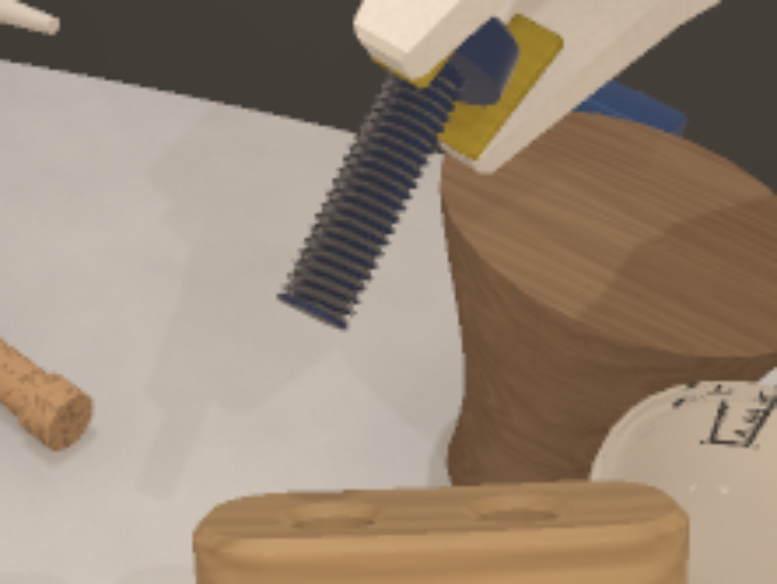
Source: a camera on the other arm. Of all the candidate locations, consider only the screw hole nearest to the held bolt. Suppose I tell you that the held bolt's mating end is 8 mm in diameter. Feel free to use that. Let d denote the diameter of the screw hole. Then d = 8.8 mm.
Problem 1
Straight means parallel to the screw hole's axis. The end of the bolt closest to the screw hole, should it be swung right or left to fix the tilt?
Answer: It should be swung right.

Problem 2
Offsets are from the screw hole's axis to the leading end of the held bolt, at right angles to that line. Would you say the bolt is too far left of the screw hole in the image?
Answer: Yes
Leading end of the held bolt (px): (310, 315)
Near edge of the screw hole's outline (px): (333, 526)
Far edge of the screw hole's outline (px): (331, 504)
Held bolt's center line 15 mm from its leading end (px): (377, 178)
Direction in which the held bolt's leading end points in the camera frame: [-0.43, 0.90, -0.01]

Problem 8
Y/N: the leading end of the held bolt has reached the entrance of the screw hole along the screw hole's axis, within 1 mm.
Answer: No
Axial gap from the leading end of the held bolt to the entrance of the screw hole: 20.3 mm
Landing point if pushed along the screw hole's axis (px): (320, 517)
